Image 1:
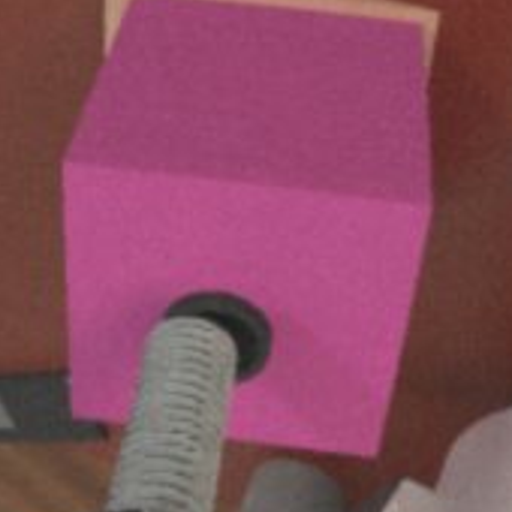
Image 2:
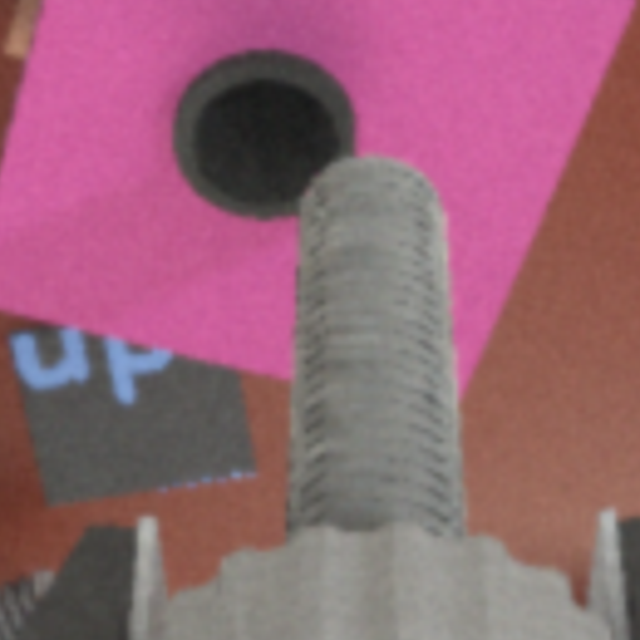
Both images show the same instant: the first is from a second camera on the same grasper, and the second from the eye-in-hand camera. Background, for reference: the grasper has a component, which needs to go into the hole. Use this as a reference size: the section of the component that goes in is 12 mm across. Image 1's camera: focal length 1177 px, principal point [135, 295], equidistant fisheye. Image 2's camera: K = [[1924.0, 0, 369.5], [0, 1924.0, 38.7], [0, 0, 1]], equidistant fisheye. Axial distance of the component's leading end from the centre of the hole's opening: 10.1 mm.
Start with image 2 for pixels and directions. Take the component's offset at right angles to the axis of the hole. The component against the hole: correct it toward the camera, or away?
toward the camera

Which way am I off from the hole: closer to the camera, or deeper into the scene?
Deeper into the scene.

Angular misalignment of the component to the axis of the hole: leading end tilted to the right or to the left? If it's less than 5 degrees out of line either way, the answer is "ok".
ok

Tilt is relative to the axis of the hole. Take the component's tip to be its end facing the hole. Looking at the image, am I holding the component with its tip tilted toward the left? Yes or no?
No
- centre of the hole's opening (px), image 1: [214, 345]
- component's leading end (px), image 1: [191, 348]
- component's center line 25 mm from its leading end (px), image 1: [160, 503]
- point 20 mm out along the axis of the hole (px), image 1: [193, 452]
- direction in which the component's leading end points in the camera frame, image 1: [0.17, -0.67, 0.72]
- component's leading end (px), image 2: [371, 213]
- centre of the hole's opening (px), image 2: [265, 143]
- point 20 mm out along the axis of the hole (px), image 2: [262, 280]
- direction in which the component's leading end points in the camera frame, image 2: [-0.01, -0.48, 0.88]
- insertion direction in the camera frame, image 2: [-0.04, -0.48, 0.88]
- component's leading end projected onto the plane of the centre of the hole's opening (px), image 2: [367, 148]
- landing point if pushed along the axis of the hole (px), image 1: [202, 297]
